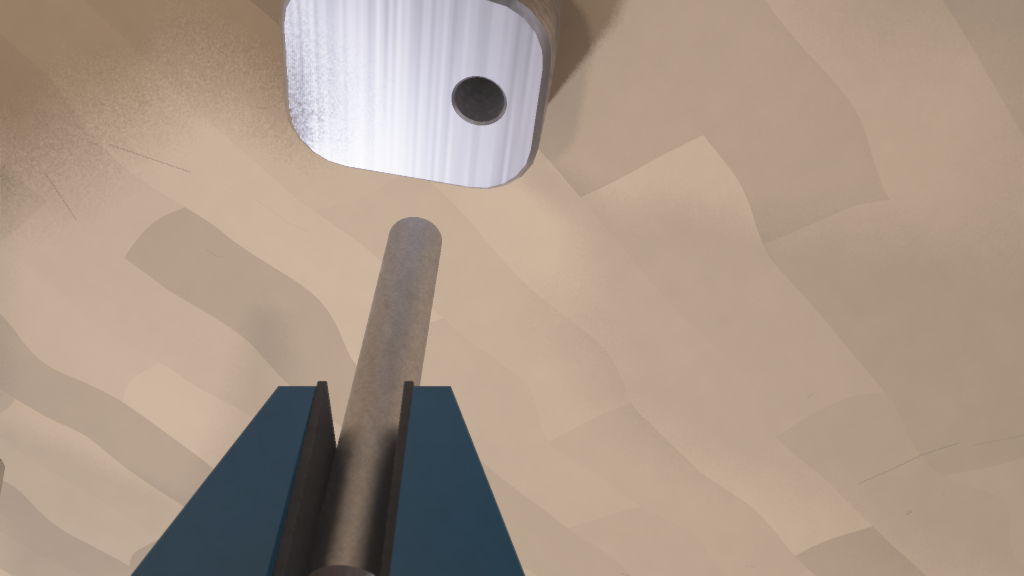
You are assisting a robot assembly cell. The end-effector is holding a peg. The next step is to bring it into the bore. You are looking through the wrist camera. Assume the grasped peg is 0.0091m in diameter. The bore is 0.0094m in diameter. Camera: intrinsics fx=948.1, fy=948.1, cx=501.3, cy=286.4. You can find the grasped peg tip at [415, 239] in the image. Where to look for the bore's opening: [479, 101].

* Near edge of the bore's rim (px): [486, 80]
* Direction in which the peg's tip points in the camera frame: [0.03, -0.58, 0.82]
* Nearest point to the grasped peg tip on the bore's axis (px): [449, 196]
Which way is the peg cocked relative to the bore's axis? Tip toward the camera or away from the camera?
Away
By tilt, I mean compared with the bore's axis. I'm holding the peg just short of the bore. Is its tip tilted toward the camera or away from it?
Away from the camera.
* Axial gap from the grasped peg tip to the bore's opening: 29.7 mm
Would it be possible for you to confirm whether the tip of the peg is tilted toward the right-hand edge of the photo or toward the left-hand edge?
It is tilted toward the left-hand edge.
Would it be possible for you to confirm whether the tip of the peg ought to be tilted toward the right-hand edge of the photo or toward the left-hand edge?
It ought to be tilted toward the right-hand edge.
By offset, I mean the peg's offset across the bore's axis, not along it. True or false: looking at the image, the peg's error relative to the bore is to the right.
False
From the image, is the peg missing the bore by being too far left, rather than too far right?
Yes
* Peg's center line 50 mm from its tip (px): [372, 452]
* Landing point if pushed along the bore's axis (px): [448, 143]
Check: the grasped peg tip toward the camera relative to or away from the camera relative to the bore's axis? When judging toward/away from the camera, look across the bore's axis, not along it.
Away
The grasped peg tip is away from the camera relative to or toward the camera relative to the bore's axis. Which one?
Away
